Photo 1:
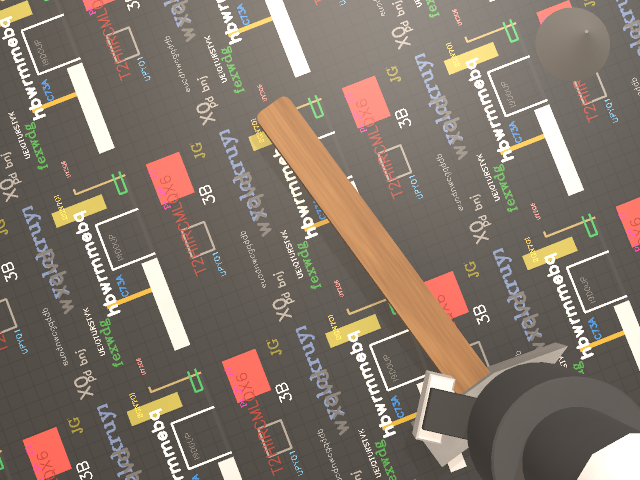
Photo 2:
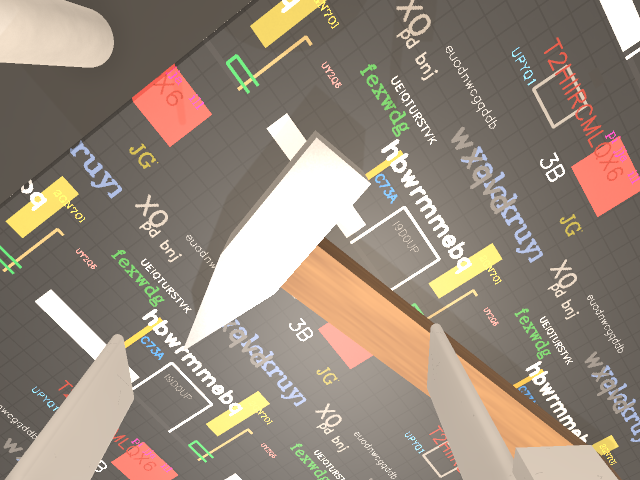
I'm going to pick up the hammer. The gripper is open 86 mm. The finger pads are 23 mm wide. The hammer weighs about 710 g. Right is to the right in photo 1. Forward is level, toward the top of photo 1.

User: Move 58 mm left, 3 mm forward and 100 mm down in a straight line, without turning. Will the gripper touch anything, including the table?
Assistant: Yes.
